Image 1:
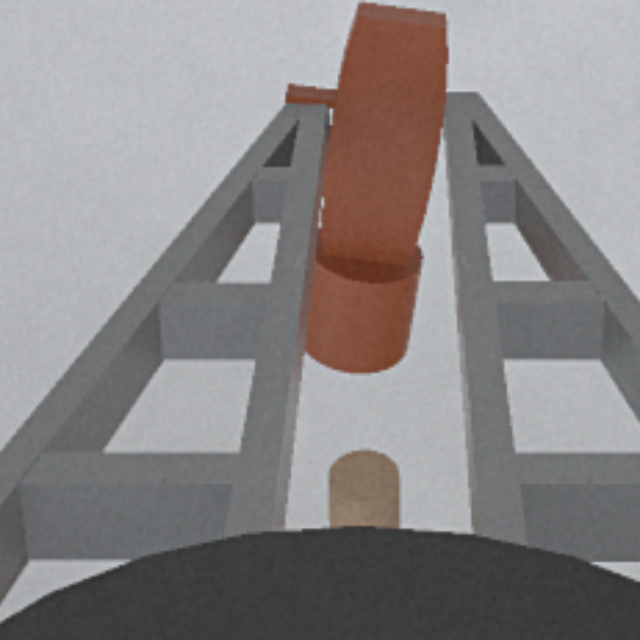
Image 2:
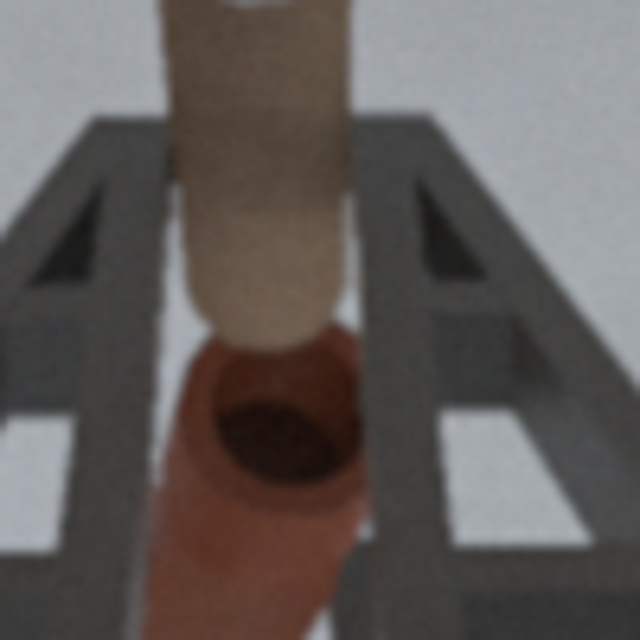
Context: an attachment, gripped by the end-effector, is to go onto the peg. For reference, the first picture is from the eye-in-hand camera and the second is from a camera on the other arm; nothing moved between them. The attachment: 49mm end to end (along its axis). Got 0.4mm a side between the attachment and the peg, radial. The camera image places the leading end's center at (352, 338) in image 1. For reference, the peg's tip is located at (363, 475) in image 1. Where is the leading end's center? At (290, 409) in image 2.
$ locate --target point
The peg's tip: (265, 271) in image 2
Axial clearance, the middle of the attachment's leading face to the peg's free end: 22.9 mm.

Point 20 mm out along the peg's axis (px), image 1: (361, 356)
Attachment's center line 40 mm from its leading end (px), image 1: (393, 77)
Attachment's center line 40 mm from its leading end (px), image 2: (221, 599)
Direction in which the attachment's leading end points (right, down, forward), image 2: [0.13, -0.58, -0.80]
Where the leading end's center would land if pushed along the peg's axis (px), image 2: (286, 268)
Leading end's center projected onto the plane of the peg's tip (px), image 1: (354, 474)
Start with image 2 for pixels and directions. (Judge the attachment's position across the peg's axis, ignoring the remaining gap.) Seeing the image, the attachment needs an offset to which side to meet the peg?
The left
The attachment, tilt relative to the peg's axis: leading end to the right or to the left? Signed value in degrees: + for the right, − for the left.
9
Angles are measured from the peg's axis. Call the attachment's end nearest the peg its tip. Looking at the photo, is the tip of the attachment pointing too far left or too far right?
It's pointing too far right.
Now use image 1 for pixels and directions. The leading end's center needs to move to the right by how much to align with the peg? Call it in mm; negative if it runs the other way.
1.3
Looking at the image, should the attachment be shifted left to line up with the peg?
No
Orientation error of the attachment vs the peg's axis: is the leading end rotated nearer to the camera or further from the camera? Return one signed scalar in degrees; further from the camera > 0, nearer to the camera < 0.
0
